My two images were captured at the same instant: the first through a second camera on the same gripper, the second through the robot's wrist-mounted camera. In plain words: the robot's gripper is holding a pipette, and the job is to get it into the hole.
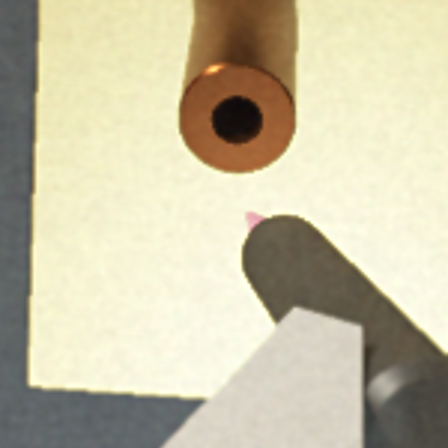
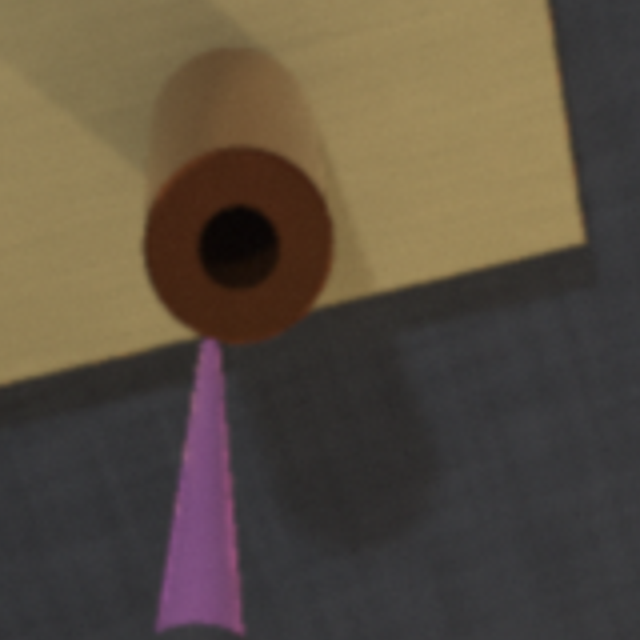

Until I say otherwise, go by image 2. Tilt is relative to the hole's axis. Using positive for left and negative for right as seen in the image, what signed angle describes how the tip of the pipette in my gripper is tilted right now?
-2°
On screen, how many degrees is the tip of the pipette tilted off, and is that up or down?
18°, up
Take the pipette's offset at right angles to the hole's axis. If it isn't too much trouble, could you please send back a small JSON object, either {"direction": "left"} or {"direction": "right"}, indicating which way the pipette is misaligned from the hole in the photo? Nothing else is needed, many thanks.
{"direction": "left"}
